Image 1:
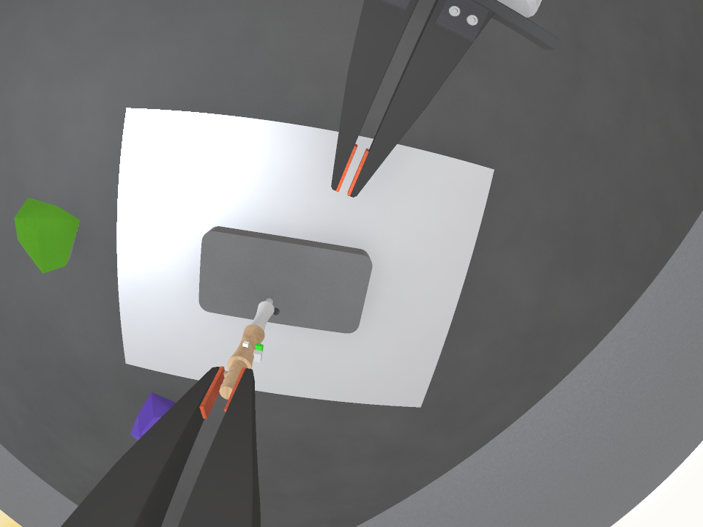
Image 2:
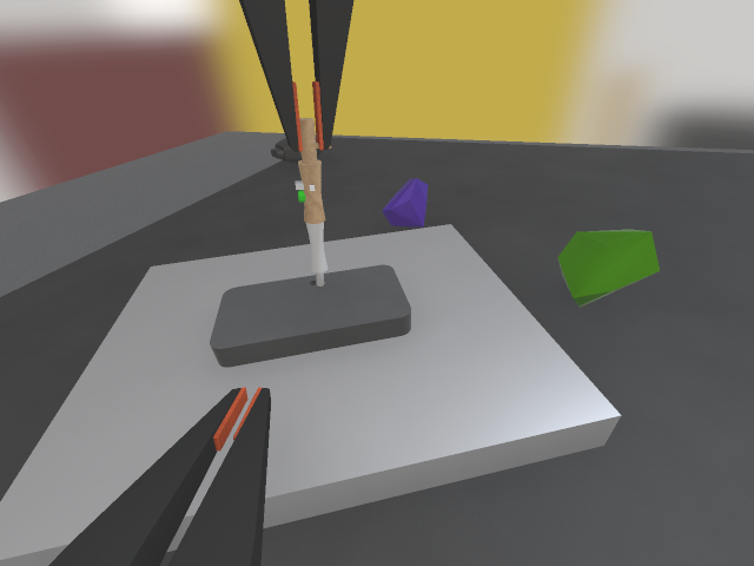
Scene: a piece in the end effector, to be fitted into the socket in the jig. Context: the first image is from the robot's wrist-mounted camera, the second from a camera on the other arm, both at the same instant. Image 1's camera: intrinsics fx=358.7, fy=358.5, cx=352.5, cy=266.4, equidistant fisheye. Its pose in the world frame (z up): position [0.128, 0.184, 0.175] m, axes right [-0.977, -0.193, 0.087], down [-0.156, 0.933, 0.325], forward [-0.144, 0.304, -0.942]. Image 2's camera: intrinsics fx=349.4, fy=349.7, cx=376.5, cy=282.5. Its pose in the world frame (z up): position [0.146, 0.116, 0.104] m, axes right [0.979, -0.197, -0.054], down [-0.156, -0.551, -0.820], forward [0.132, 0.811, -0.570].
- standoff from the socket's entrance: 2.7 mm
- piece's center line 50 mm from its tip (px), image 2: [311, 187]
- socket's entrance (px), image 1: [275, 311]
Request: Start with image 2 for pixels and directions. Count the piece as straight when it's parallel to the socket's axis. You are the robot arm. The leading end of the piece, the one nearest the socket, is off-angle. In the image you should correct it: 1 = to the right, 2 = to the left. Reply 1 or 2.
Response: 1
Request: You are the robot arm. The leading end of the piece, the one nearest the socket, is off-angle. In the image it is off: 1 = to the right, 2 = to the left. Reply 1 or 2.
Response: 2
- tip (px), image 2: [320, 284]
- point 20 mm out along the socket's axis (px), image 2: [307, 249]
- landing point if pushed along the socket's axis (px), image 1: [270, 299]
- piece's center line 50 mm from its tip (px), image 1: [246, 351]
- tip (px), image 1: [269, 301]
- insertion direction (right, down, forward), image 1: [-0.09, -0.33, 0.94]
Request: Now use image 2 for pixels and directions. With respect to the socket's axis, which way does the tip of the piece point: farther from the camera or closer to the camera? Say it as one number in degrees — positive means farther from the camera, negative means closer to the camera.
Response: -1
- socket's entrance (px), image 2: [313, 282]
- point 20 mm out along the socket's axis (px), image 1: [271, 329]
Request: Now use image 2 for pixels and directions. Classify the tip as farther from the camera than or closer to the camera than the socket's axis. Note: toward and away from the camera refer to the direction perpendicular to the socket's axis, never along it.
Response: closer
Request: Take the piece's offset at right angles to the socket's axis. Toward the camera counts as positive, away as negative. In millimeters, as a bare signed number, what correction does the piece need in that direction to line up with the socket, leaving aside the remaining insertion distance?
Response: -7.0
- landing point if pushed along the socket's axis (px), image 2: [321, 288]
